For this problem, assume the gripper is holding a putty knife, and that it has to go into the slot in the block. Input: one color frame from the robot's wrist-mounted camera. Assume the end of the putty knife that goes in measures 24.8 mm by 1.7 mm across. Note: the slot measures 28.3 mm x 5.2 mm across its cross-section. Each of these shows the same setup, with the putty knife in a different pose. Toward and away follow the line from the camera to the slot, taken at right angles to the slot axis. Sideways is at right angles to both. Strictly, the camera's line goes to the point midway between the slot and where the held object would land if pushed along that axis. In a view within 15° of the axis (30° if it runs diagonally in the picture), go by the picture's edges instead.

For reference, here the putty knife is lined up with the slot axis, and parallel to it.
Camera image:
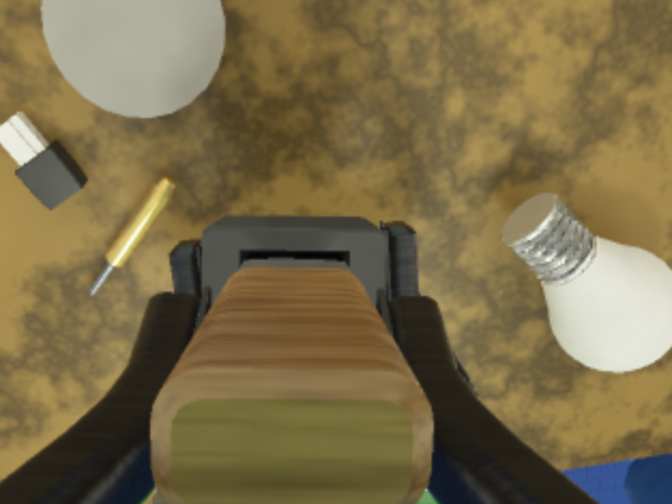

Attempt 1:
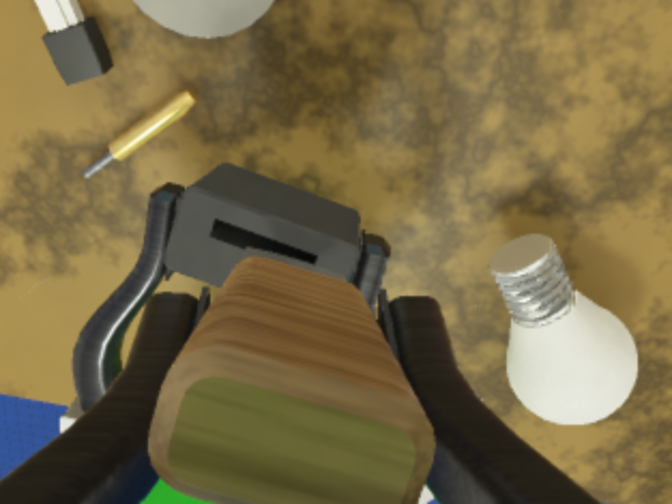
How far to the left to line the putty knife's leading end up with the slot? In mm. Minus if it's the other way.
8.8
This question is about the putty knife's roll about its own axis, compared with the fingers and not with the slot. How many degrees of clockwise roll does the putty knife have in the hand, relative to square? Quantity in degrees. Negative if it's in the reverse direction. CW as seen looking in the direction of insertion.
16
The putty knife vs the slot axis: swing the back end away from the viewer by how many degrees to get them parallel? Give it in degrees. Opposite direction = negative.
9
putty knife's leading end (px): (294, 260)
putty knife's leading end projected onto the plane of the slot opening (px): (295, 258)

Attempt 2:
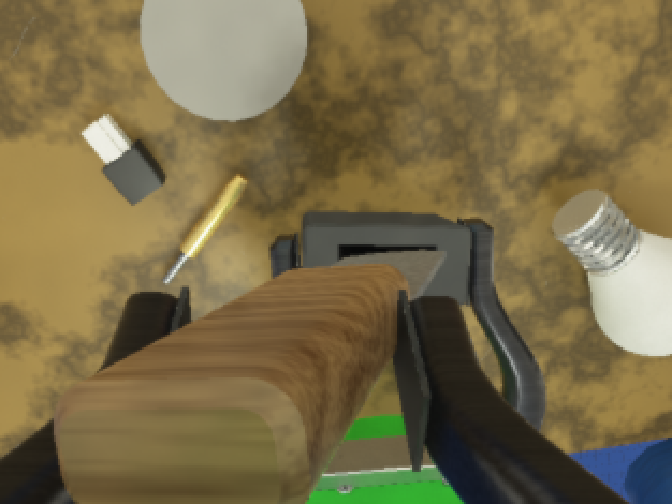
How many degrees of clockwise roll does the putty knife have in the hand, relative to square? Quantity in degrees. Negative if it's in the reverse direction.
-7
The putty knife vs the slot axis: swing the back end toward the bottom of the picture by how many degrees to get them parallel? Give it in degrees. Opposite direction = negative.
-1
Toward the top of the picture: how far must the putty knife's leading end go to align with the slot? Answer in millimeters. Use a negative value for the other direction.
-3.4
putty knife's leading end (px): (398, 253)
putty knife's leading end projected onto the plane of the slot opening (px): (387, 242)

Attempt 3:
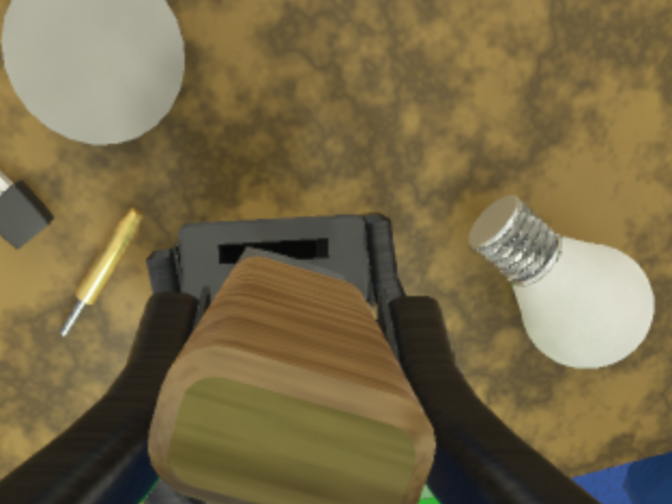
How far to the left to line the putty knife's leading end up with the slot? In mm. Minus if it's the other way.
5.3
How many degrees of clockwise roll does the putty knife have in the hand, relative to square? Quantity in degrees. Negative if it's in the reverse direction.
16
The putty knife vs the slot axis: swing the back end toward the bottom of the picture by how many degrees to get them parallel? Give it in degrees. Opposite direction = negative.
-6
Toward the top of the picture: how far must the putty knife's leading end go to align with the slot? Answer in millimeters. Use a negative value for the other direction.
2.4
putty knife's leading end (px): (294, 260)
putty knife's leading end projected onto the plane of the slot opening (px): (294, 260)
